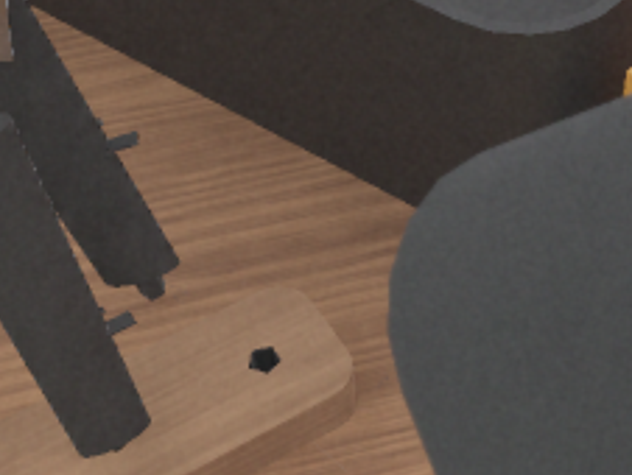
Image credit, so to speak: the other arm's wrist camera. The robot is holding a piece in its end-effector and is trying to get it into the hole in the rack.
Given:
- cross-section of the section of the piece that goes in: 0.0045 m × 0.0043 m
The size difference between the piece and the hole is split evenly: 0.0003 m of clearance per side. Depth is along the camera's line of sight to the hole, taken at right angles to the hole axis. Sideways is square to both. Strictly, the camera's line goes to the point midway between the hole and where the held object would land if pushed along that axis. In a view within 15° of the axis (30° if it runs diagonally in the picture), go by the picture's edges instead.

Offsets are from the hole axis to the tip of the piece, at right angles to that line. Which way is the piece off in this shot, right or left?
It's off to the left.

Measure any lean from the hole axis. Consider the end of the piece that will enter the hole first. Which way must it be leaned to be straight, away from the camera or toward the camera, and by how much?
Away from the camera, 5.0°

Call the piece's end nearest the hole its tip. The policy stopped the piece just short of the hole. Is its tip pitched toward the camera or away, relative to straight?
Its tip is pitched toward the camera.

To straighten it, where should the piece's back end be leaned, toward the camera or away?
It should be leaned toward the camera.

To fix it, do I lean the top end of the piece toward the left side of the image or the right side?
Right side

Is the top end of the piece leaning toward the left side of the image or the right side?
Left side

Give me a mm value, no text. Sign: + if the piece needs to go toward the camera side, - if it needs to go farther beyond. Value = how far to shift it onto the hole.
11.6
